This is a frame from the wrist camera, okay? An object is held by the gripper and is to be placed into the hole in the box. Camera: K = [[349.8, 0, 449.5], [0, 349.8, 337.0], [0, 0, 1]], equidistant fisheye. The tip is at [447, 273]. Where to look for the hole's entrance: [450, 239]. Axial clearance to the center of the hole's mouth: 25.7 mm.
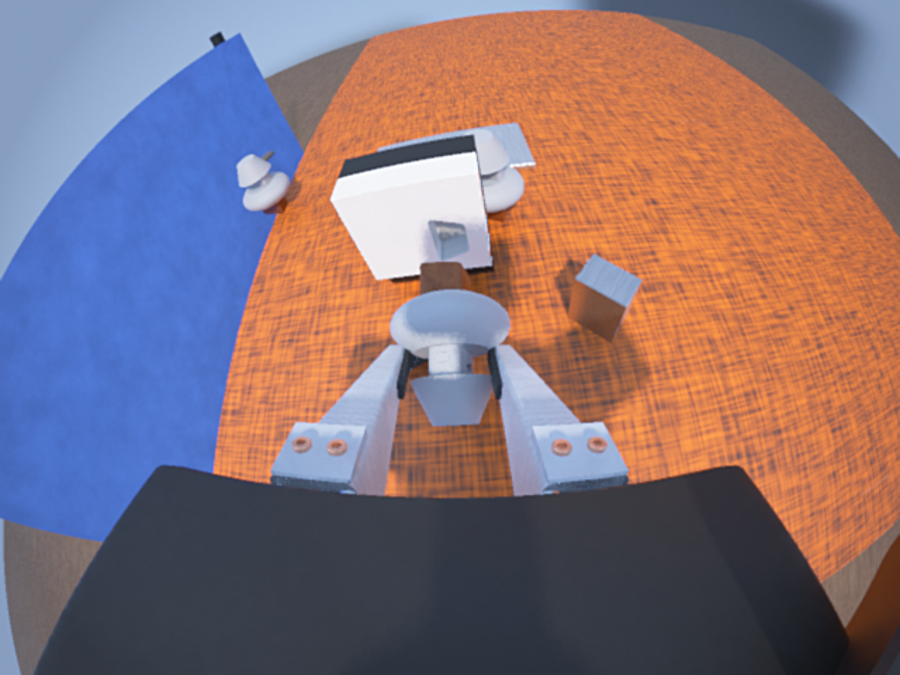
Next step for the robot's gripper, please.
Swing the object's back end 3° to the left and 14° nearer to the camera, pivoting on its tip. Twist it 5° clockwise, as seen from its back end. Shift the object 1 mm to the right and 6 mm further from the camera. Then slide it straight in.
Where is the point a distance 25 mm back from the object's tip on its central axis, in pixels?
[450, 329]
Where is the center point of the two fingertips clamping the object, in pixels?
[449, 352]
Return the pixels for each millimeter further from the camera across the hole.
1.4
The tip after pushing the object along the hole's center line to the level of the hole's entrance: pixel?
[448, 231]
